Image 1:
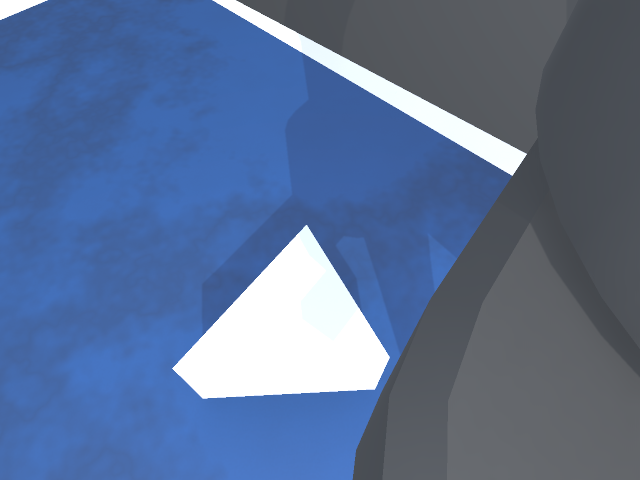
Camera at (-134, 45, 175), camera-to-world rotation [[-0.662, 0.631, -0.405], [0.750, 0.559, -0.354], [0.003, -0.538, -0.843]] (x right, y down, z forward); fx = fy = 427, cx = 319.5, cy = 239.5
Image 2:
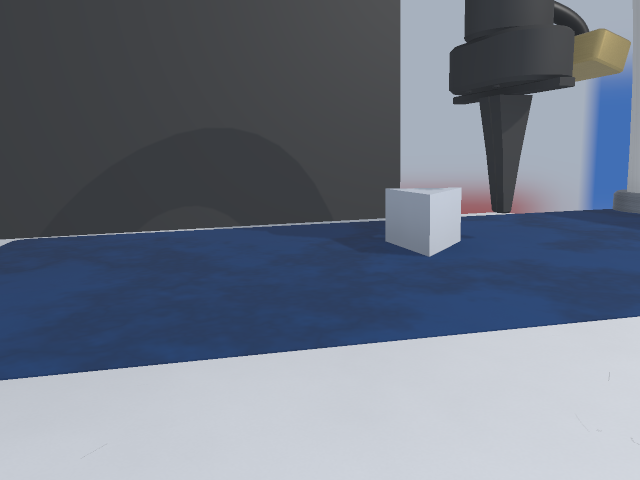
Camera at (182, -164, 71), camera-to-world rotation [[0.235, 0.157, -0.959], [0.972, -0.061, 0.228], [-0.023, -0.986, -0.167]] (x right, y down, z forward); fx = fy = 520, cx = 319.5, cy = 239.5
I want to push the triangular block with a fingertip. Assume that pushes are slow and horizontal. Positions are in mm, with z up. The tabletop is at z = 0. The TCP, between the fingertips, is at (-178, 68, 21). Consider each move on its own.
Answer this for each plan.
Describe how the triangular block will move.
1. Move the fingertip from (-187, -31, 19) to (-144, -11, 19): It slides, and turns counterclockwise by about 15° (seen from above).
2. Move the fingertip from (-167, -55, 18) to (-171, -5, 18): It slides along with almost no turn.
